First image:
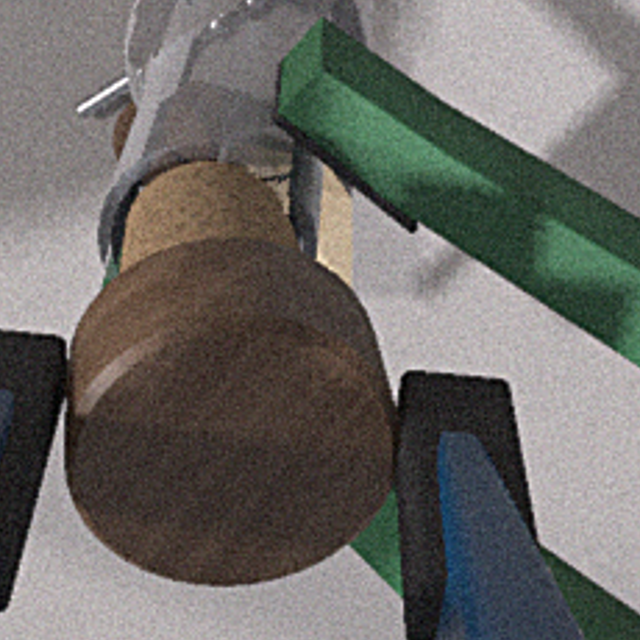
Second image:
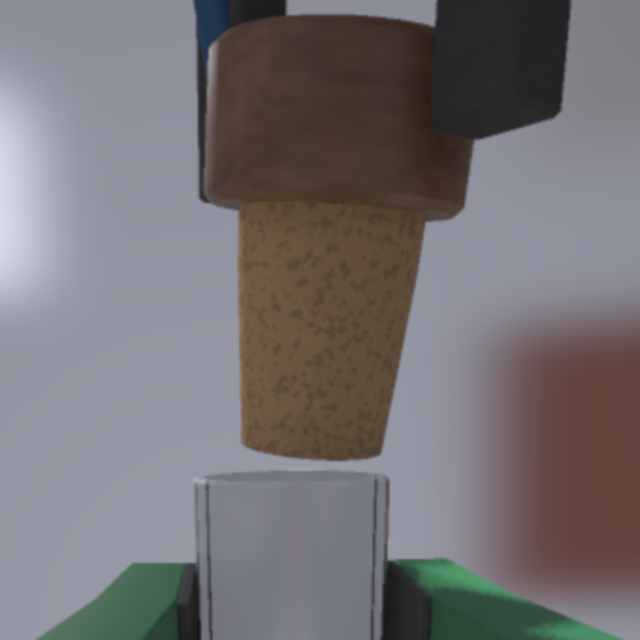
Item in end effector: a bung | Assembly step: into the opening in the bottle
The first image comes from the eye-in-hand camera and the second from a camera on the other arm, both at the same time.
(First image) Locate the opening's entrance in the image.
[207, 246]
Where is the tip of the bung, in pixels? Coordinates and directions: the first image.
[207, 235]
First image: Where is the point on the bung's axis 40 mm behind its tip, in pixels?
[234, 444]
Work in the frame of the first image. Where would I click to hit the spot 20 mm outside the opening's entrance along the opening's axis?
[188, 332]
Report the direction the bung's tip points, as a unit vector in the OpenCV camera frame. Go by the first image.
[-0.17, -0.53, 0.83]
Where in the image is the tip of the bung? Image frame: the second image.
[311, 446]
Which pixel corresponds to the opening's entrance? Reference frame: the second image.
[290, 476]
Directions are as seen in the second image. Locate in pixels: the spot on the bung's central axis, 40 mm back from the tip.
[343, 85]
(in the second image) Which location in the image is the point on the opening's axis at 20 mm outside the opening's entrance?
[290, 311]
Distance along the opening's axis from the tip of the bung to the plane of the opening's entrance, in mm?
3.6 mm
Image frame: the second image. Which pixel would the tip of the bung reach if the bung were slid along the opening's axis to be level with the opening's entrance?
[311, 474]
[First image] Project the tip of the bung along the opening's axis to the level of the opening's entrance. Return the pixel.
[211, 221]
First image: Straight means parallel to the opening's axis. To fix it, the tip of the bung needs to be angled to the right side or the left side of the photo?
It needs to be angled to the right side.
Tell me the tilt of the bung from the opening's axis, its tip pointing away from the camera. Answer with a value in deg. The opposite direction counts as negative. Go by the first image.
0
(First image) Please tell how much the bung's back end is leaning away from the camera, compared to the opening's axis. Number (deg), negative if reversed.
0
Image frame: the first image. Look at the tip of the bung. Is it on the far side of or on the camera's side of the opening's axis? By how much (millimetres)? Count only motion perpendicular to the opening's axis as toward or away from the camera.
Camera's side, 3.3 mm
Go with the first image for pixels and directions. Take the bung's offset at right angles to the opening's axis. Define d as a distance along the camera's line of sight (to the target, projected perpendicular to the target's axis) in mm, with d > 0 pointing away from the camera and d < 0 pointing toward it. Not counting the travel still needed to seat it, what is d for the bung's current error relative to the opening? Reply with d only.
-3.3
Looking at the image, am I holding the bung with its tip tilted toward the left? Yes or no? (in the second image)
Yes
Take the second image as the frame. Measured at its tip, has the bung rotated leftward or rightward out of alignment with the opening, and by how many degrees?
Leftward, 5°
